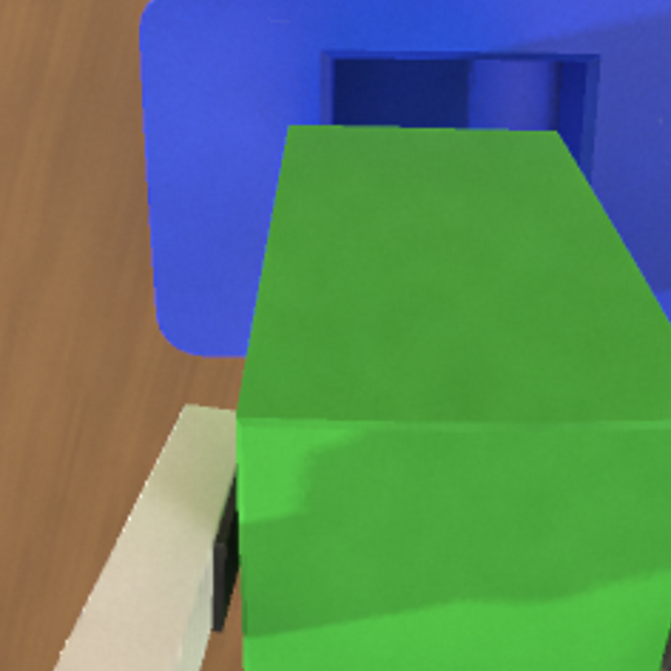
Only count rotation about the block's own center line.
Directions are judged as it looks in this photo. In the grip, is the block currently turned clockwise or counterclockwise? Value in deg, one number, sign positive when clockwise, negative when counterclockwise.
-4
